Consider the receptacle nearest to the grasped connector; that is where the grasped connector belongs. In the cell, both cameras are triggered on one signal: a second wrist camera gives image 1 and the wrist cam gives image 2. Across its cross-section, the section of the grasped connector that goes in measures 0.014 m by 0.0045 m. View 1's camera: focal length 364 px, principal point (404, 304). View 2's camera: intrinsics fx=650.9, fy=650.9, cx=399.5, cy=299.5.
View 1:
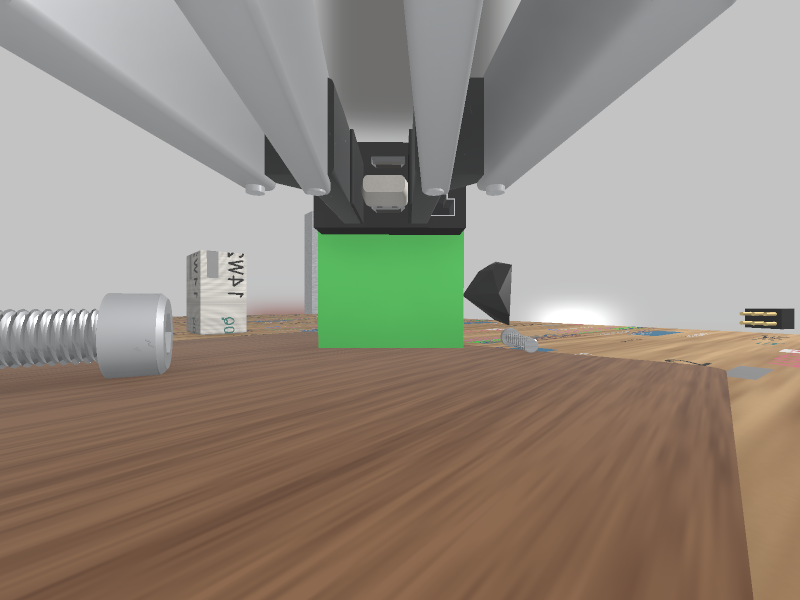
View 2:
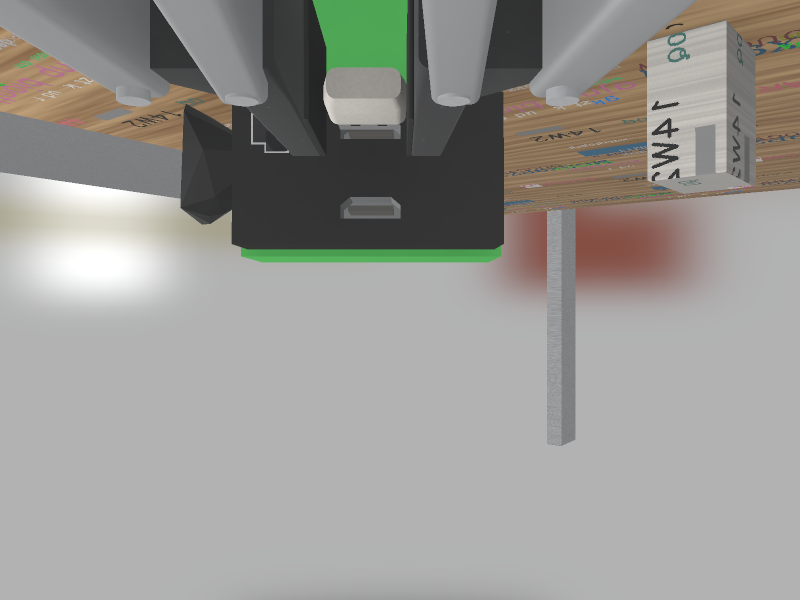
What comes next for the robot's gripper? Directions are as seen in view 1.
It's lined up and straight, so slide it straight in.
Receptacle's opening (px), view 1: (388, 207)
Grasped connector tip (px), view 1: (387, 204)
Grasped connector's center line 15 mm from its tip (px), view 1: (385, 193)
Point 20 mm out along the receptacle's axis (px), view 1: (386, 193)
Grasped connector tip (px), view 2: (369, 120)
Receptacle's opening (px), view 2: (370, 128)
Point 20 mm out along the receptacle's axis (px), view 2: (365, 103)
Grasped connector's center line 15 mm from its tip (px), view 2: (366, 101)
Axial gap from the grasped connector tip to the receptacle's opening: 5.8 mm
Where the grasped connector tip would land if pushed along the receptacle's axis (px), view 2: (371, 127)
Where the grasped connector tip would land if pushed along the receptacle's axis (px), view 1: (388, 207)
